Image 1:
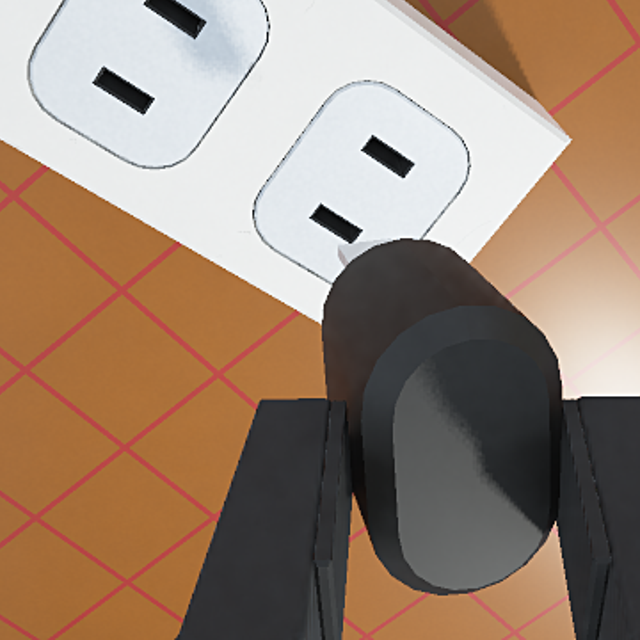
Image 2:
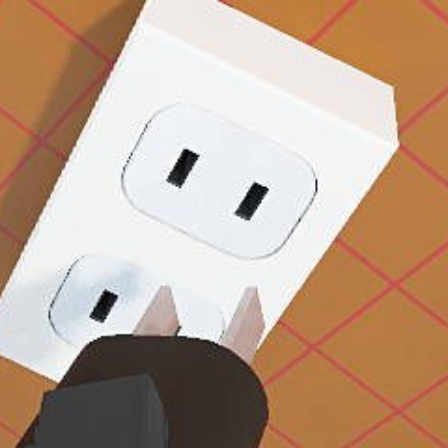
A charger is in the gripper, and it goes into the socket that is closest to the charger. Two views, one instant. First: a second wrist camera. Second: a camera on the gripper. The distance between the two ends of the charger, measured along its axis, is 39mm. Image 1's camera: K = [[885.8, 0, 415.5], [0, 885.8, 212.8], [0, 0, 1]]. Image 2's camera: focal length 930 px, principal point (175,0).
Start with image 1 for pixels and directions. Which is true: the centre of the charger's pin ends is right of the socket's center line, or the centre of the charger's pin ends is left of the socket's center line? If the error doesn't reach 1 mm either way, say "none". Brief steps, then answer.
Tip at (367,298), socket at (362,191)
Gap along the axis ≈ 26.9 mm
Pushed straight in, it lands at (352,207)
Its miss has a component of 12.2 px left
Scale that way ≈ 6.93 px/mm
Offset = 12.2 / 6.93 = 1.8 mm
Answer: left

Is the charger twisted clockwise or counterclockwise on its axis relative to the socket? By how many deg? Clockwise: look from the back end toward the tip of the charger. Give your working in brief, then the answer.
Across its tip, its midline runs from (341,301) to (393,294)
Matched to the socket, that would run from (345,285) to (388,310)
So it's rolled about 39° counterclockwise
Answer: counterclockwise, 39°

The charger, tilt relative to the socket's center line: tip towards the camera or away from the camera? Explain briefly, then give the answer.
Tip at (367,298)
30 mm back along its center line: (441,415)
If it were straight, that would be at (394,466)
The difference has a component of 36.2 px towards the camera
At about 9.3 px/mm, that's 36.2 / 9.3 = 3.9 mm
Its back end leans asin(3.9 / 30) = 7° that way, so its tip points away from the camera
Answer: away

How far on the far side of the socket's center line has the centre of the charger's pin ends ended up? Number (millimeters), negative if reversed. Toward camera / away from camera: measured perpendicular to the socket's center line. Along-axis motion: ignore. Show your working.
Image 1: tip at (367,298), socket at (362,191)
Image 2: tip at (213,304), socket at (217,184)
Let g be the gap along the axis, d the offset away from image 1's camera, and s the offset to the right in image 1
s ≈ -1.8 mm
In image 1 it looks 12.5 mm out along the axis: 0.38 g + 0.92 d + 0.02 s = 12.5
In image 2 it looks 16.0 mm out along the axis: 0.58 g - 0.4 d - 0.7 s = 16.0
Solving: g = 27.1 mm, d = 2.4 mm
Answer: 2.4
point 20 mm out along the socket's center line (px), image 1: (373,252)
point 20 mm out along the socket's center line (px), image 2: (200,264)
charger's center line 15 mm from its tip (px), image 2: (177,374)
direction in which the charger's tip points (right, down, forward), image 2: [0.33, -0.29, 0.90]
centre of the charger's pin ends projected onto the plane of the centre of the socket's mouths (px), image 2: (233,190)
